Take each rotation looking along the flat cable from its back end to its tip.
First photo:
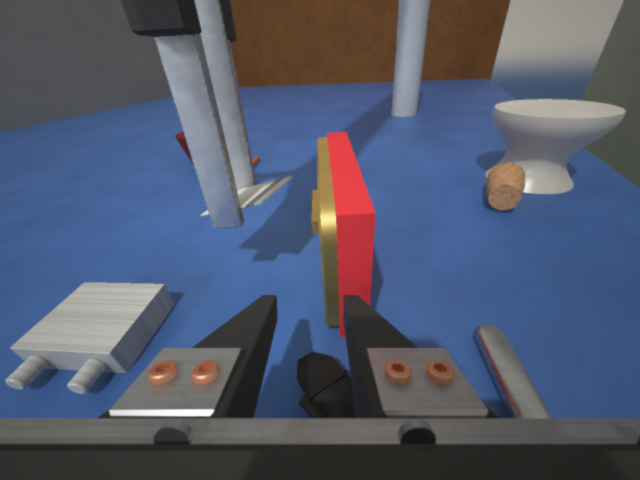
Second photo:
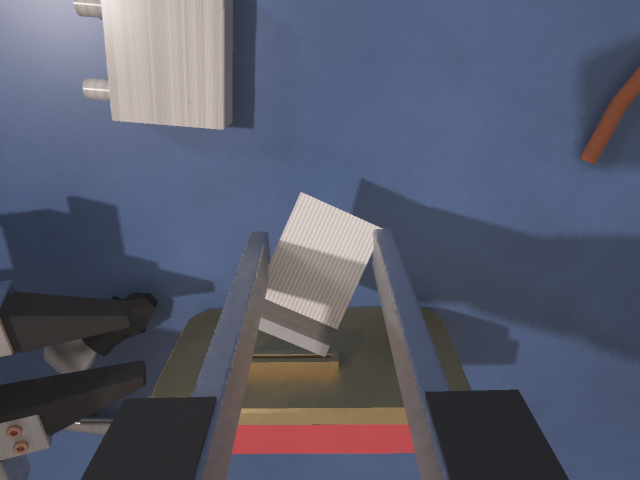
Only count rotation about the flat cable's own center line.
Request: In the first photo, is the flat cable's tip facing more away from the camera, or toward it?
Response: Toward

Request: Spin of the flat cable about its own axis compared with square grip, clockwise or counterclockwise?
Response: Counterclockwise

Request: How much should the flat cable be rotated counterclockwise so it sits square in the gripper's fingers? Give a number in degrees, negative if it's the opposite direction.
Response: -5
